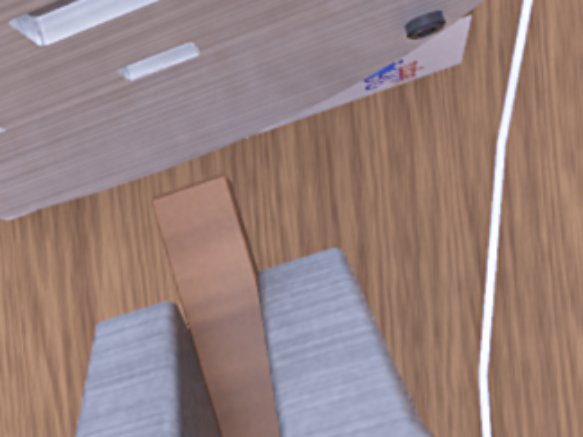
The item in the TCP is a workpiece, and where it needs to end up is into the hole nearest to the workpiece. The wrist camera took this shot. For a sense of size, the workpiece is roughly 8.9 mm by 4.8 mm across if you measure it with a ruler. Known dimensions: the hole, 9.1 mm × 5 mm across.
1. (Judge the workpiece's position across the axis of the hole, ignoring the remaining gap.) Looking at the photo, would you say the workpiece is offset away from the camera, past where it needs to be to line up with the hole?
No
